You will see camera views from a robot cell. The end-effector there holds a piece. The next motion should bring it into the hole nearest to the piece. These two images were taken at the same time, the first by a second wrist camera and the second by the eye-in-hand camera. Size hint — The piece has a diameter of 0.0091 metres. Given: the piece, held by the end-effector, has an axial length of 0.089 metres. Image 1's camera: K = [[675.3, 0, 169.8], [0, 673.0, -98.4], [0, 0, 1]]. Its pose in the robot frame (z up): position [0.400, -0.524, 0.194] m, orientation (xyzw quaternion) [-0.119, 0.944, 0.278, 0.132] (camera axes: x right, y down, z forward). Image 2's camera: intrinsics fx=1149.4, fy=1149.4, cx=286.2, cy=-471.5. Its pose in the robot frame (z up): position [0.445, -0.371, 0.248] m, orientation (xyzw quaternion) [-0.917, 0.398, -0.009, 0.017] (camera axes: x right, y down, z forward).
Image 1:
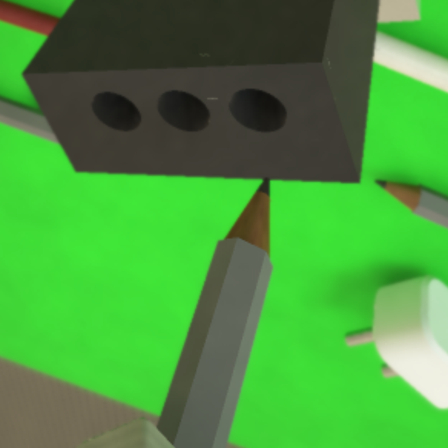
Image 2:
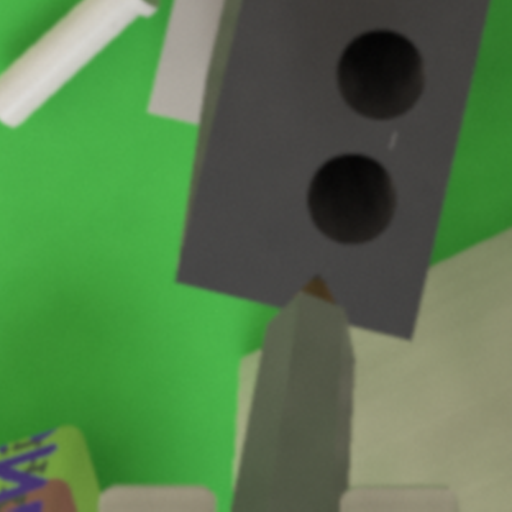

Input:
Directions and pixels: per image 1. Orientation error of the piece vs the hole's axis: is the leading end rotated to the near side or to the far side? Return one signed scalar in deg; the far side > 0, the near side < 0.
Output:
-8.5

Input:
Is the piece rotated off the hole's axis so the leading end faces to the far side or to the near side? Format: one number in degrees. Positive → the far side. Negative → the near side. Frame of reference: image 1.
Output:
-8.5

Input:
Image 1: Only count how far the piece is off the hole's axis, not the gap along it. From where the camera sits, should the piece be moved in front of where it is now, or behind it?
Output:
in front

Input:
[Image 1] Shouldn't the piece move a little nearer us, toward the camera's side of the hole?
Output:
Yes

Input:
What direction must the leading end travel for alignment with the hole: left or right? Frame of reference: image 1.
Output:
left

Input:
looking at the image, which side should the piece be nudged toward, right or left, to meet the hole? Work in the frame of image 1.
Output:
left
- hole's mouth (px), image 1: (257, 110)
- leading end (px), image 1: (267, 179)
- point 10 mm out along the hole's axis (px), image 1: (245, 154)
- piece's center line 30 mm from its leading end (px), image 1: (209, 376)
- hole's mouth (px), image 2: (352, 199)
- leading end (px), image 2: (318, 279)
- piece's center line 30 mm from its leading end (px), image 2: (297, 451)
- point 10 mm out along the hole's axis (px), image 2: (357, 248)
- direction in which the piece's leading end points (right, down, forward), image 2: [0.08, 0.16, 0.98]
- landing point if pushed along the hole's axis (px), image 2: (315, 218)
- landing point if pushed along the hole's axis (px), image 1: (280, 125)
